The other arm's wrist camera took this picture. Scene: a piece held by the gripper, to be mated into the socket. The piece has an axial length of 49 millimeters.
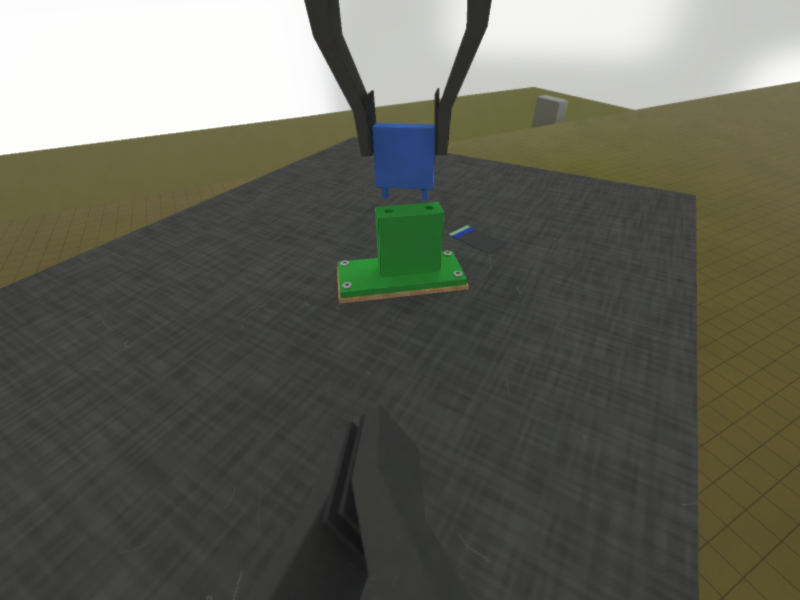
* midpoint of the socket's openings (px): [409, 209]
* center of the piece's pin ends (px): [404, 198]
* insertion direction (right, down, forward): [0.01, 0.78, 0.62]
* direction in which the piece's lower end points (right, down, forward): [0.01, 0.78, 0.62]
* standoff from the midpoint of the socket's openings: 1.2 mm
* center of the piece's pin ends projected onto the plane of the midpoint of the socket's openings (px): [404, 200]
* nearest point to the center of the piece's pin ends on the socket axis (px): [409, 207]
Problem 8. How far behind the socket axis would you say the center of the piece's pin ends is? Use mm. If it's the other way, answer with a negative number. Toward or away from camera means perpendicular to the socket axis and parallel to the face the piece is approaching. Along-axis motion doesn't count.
14.7
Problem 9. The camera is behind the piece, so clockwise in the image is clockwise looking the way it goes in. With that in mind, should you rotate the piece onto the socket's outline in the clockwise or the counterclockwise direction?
Rotate it in the counterclockwise direction.
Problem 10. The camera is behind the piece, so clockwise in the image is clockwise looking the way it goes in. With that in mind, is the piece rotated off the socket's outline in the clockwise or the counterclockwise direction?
It's rotated off in the clockwise direction.
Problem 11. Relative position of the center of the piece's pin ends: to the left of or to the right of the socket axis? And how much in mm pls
3.1 mm left
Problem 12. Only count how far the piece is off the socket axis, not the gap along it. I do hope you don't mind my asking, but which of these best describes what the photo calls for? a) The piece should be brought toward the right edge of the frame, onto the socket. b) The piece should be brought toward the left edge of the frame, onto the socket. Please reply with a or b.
a
